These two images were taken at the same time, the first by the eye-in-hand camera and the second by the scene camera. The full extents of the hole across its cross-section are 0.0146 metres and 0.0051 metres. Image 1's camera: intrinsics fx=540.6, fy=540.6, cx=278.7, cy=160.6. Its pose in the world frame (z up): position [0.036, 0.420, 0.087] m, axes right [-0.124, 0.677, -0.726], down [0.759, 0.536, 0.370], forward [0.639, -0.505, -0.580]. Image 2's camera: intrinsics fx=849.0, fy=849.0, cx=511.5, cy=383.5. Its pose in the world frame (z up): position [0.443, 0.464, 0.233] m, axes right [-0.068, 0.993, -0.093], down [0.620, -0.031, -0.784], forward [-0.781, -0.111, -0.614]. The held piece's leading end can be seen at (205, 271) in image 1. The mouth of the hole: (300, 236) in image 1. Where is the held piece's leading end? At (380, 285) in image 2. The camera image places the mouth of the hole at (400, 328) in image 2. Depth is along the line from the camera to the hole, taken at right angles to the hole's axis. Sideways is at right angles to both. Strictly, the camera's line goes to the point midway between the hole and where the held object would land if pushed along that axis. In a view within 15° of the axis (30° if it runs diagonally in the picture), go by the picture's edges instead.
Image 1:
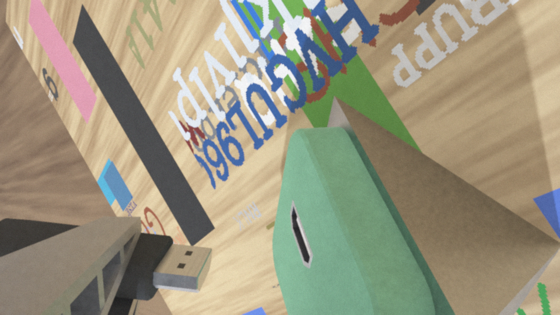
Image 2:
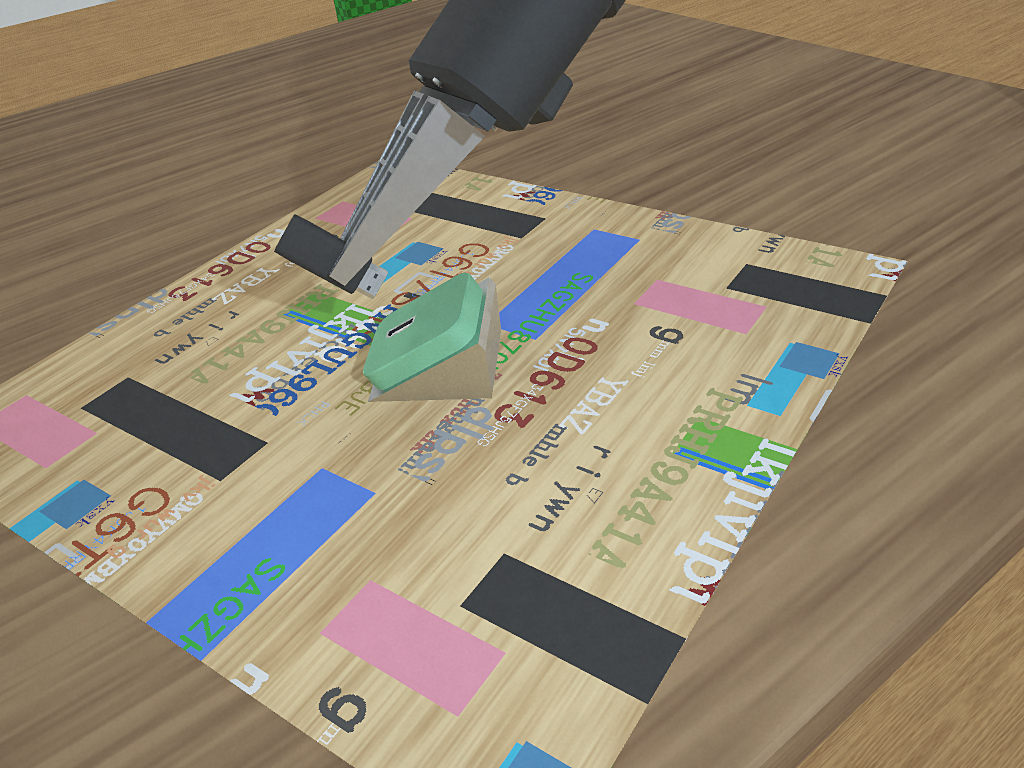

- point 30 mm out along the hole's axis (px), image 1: (164, 250)
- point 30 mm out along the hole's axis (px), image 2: (357, 280)
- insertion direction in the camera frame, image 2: [0.57, 0.67, 0.48]
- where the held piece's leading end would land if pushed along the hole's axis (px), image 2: (411, 321)
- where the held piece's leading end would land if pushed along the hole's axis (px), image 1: (308, 259)
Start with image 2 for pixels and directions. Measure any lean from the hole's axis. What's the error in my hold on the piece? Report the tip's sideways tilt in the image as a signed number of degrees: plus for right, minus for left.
20°
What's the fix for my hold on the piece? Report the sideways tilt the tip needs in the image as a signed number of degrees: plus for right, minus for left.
-20°
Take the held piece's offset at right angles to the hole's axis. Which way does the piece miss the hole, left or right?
right
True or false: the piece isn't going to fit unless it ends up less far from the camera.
False
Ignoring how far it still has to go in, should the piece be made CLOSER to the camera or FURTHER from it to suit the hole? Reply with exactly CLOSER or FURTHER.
FURTHER
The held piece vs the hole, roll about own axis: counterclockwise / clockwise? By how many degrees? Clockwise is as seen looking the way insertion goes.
26 degrees counterclockwise
